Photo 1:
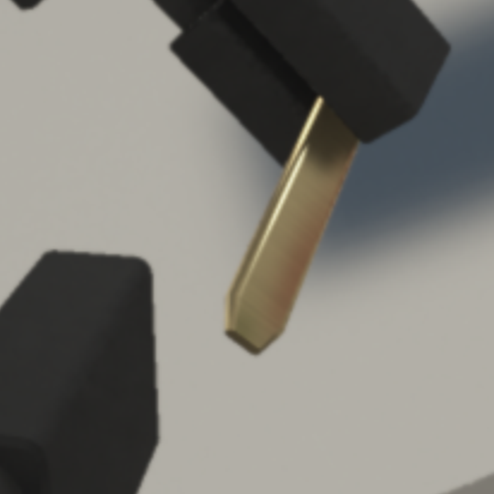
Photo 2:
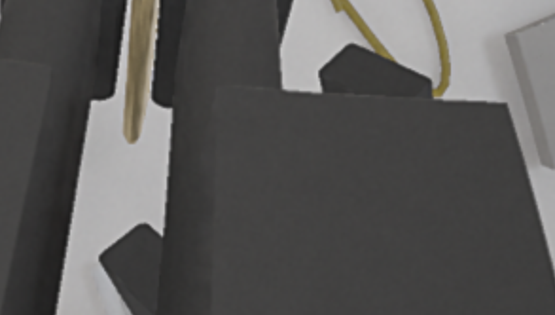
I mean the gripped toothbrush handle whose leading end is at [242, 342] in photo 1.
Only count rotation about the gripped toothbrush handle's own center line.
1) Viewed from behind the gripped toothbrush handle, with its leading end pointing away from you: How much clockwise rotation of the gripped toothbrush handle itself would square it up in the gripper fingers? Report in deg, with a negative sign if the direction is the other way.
-5
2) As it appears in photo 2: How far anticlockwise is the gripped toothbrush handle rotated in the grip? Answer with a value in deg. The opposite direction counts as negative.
-5
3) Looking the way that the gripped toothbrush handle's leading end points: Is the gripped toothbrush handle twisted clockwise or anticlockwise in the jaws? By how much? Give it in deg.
Clockwise, 5 degrees
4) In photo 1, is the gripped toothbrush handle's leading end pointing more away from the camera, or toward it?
Toward
